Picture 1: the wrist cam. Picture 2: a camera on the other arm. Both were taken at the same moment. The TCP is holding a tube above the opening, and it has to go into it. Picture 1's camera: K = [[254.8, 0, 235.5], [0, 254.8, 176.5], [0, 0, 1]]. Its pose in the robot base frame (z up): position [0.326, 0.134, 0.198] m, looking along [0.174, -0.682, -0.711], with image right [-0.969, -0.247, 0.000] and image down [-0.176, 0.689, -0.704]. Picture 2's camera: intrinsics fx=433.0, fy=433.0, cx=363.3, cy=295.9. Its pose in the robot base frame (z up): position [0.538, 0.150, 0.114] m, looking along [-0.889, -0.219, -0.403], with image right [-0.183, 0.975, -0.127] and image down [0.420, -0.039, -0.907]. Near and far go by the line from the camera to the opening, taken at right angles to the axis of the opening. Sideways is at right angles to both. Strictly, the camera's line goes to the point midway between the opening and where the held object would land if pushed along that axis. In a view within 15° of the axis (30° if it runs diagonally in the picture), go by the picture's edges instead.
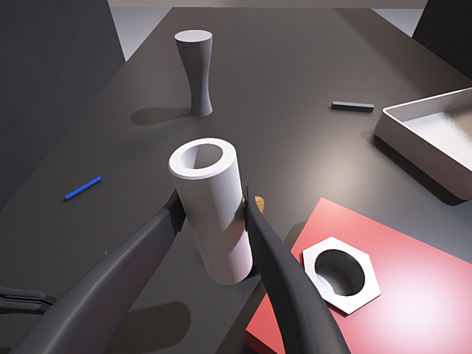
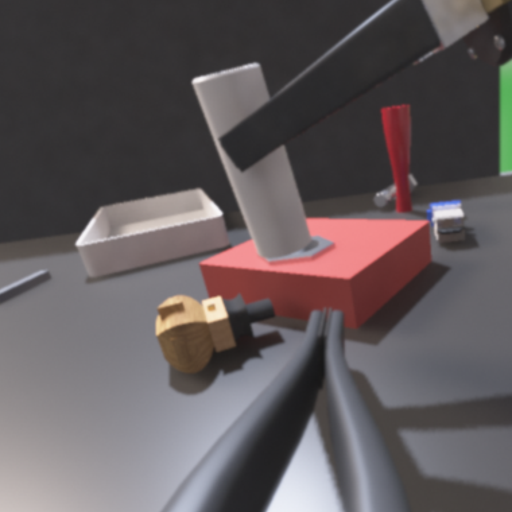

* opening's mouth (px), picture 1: (339, 271)
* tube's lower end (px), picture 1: (229, 262)
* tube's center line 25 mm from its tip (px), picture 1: (222, 236)
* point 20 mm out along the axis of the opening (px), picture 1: (348, 256)
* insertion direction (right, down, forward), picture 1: [0.00, 0.70, 0.71]
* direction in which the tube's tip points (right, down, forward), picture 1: [0.13, 0.76, 0.64]
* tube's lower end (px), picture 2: (284, 244)
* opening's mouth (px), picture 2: (295, 246)
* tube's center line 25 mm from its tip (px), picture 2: (268, 196)
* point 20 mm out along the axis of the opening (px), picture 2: (289, 217)
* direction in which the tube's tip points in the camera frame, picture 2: [0.21, 0.83, 0.51]
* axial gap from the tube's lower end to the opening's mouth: 22.6 mm
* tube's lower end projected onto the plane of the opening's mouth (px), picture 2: (293, 287)
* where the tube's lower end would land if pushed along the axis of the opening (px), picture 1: (229, 278)
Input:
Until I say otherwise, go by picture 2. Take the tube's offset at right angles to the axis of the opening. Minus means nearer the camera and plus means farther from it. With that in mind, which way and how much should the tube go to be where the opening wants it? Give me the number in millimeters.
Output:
+72.6 mm
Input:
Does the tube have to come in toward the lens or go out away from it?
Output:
out
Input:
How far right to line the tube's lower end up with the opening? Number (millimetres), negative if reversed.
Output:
5.5
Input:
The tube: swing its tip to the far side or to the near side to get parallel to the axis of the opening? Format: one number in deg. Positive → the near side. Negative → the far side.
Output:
6.4
